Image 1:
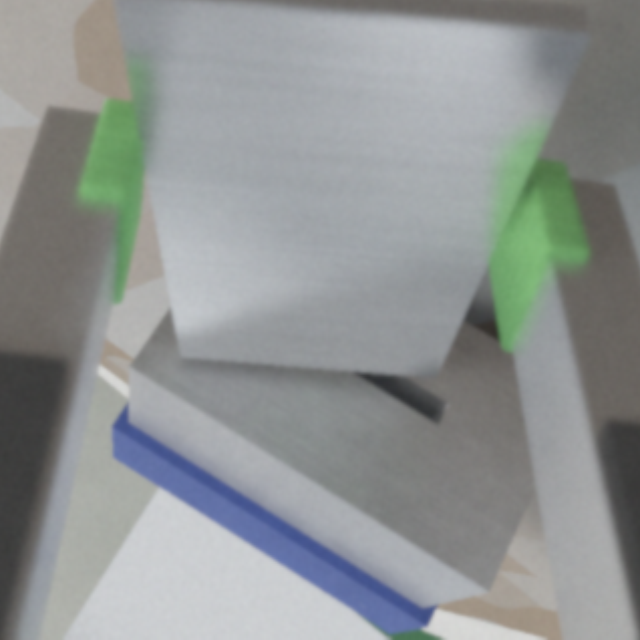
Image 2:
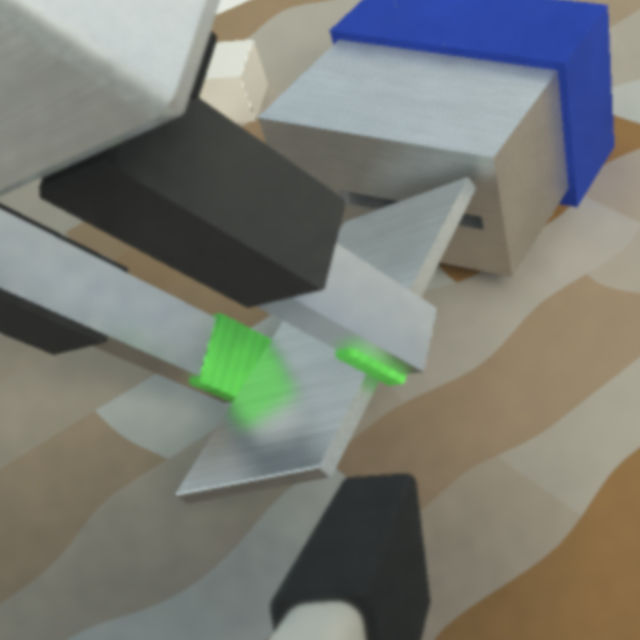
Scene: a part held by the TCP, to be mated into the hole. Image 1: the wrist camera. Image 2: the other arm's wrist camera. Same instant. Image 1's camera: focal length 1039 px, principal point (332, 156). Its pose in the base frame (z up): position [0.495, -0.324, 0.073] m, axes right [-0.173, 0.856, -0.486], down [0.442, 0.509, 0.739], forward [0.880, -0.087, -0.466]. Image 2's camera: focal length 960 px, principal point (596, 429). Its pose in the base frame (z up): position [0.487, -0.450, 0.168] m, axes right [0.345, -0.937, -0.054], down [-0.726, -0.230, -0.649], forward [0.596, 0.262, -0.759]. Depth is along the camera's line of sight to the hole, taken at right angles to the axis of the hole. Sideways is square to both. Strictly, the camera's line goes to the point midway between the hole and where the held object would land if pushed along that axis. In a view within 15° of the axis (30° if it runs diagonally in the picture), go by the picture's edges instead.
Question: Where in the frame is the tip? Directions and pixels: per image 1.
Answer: (309, 357)
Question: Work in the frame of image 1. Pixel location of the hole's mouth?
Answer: (335, 348)
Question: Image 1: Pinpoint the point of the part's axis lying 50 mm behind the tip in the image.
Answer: (326, 221)
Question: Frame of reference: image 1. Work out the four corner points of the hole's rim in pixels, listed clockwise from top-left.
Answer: (236, 273), (449, 403), (438, 425), (223, 293)
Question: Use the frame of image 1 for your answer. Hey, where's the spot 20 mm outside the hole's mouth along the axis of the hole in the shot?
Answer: (358, 312)
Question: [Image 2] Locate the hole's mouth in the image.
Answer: (410, 209)
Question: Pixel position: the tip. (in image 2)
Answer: (408, 205)
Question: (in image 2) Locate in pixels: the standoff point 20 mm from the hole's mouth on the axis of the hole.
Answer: (374, 255)
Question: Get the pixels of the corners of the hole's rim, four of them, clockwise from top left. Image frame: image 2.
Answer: (339, 189), (481, 216), (484, 230), (343, 203)
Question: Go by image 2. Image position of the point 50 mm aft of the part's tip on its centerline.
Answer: (333, 337)
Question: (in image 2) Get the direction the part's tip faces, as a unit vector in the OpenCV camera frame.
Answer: [0.22, -0.75, 0.62]
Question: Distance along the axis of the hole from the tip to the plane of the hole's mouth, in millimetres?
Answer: 5 mm
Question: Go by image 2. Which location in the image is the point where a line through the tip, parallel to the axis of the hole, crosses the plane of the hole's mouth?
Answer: (416, 194)
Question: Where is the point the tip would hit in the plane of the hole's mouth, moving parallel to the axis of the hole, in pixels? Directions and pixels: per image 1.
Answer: (305, 365)
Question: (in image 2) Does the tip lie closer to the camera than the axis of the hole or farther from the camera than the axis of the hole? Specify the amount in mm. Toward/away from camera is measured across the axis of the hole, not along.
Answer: Closer, 6 mm
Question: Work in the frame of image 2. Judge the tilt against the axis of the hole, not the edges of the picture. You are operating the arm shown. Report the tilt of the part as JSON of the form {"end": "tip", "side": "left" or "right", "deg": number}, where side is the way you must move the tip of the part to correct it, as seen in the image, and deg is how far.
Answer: {"end": "tip", "side": "right", "deg": 6}
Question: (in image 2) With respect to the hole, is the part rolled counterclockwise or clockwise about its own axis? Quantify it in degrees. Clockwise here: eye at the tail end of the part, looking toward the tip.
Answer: Counterclockwise, 26°
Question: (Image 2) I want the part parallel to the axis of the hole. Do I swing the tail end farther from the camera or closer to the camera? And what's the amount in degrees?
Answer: Farther, 5°
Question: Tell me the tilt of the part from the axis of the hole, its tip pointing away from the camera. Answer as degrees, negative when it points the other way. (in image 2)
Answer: 5
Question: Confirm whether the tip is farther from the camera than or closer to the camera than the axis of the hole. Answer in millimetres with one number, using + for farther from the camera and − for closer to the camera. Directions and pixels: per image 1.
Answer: -5
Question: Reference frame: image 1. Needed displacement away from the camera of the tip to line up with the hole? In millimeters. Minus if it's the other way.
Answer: 5
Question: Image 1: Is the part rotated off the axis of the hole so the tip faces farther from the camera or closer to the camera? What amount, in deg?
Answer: 0°
